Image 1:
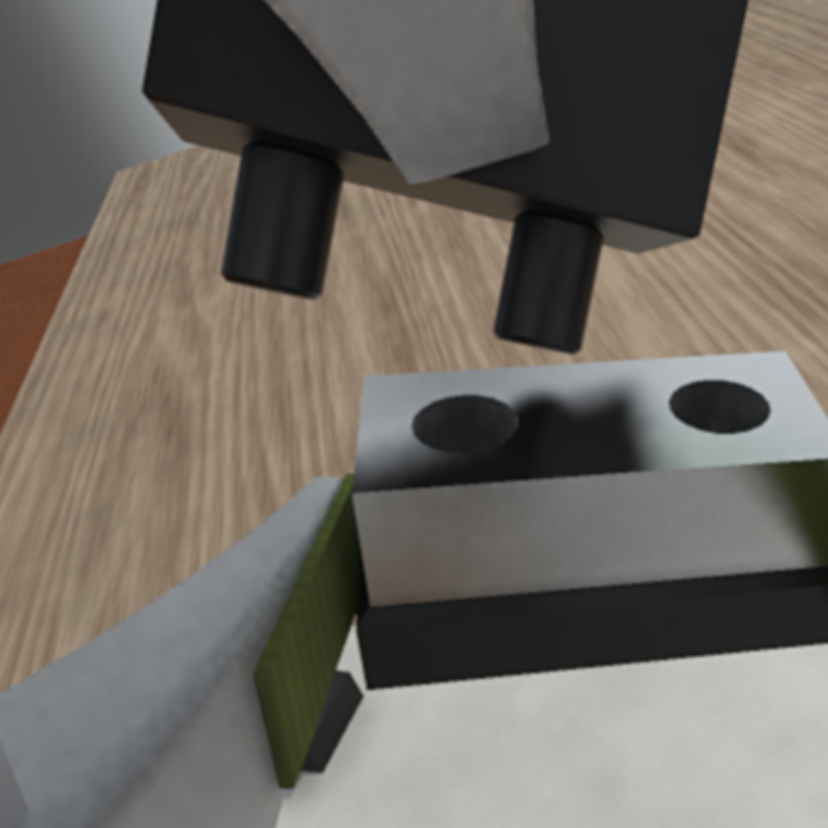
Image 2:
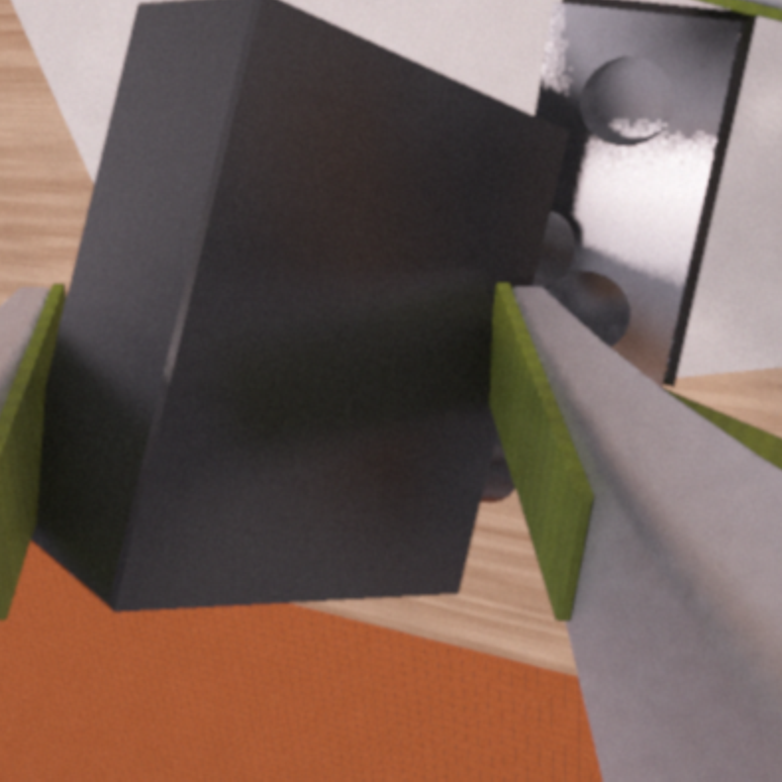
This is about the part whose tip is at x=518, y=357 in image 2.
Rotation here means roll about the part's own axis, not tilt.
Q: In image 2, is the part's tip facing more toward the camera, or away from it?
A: Away
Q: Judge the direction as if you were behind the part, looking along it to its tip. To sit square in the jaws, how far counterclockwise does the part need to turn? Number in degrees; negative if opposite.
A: 21
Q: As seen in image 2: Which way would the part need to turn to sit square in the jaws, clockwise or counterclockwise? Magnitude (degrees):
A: 21° counterclockwise
